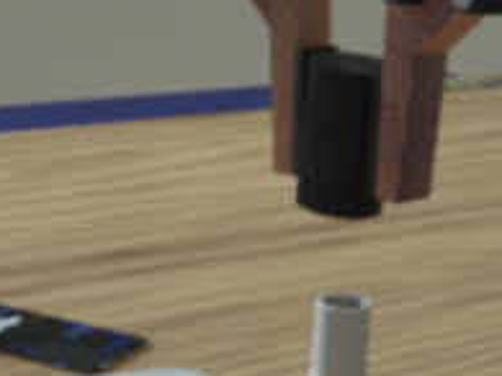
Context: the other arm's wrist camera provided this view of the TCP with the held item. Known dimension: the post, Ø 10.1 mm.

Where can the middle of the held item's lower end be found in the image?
(338, 205)
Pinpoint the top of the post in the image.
(344, 301)
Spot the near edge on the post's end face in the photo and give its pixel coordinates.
(343, 310)
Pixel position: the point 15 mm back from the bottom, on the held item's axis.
(348, 124)
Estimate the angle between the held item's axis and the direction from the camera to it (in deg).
73
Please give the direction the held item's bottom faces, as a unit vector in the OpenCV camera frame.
[-0.12, 0.86, 0.49]
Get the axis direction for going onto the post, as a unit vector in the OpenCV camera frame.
[-0.08, 0.89, 0.45]
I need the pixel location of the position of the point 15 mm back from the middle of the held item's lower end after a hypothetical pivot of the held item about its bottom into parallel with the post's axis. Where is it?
(344, 123)
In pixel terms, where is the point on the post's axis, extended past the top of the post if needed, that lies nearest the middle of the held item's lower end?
(350, 225)
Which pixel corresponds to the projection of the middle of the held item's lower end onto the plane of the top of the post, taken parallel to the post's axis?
(333, 279)
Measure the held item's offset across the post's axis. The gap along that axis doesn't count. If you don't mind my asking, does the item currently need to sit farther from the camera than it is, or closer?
closer
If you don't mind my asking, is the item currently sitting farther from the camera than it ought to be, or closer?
farther
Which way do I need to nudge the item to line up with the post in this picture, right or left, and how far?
Right, 2.3 mm
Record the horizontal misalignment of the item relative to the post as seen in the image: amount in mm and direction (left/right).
2.3 mm left
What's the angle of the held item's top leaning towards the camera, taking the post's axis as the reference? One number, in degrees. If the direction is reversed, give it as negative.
2
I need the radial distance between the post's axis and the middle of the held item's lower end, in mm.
13.2
